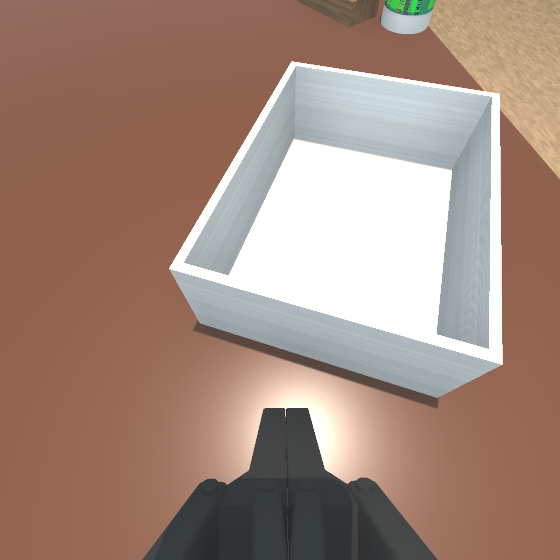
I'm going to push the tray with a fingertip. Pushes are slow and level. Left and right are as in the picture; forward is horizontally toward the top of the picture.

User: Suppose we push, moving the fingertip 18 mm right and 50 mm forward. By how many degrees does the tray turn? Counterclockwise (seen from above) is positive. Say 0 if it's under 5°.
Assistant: 0
